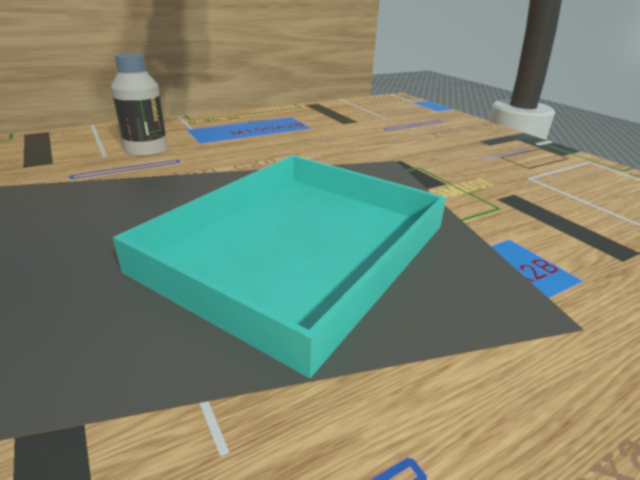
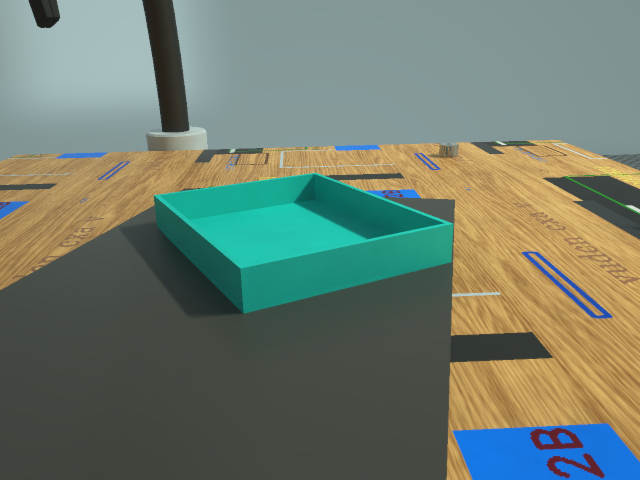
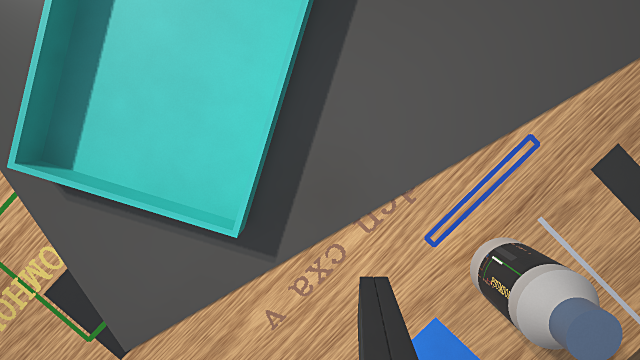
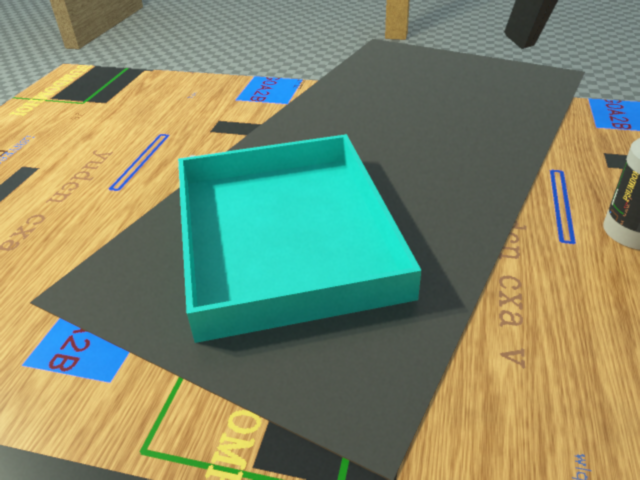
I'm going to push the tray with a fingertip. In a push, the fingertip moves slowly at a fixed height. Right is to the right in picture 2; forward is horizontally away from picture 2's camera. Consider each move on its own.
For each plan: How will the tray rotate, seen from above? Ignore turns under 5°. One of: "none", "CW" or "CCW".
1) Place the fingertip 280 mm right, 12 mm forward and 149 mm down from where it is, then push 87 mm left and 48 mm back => CW
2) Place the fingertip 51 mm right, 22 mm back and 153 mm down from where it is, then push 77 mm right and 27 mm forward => none
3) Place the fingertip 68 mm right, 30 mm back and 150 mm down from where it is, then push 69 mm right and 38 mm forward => none
